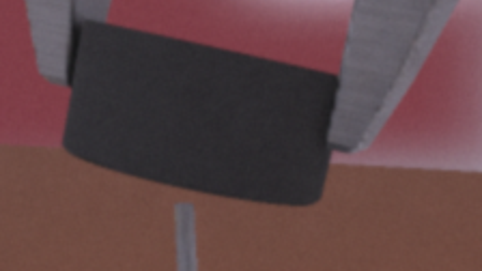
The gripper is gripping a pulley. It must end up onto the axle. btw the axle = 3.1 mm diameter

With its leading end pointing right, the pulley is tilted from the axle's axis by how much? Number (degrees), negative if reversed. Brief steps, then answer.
Leading end at [191, 174]
10 mm back along its center line: [205, 110]
If it were straight, that would be at [188, 108]
The difference has a component of 16.6 px right
At about 6.63 px/mm, that's 16.6 / 6.63 = 2.5 mm
Its upper end leans asin(2.5 / 10) = 14° that way, so its leading end points left
=> -14
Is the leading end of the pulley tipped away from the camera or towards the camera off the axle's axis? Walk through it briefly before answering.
If it were straight, the pulley would be seen about 80° from end-on
It's seen about 84° from end-on
Its upper end leans 84 - 80 = 4° away from the camera, so its leading end points towards the camera
=> Towards
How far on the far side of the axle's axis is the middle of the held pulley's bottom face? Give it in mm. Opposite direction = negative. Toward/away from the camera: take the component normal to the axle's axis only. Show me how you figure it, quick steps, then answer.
Leading end at [191, 174], axle at [183, 204]
Gap along the axis ≈ 5.5 mm
Pushed straight on, it lands at [193, 209]
Its miss has a component of 5.3 px towards the camera
Scale that way ≈ 1.28 px/mm
Offset = 5.3 / 1.28 = 4.1 mm
=> -4.1
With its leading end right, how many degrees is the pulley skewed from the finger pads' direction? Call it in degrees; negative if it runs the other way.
0
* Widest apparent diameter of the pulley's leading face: 263 px
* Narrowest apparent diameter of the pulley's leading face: 29 px
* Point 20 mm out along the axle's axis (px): [177, 76]
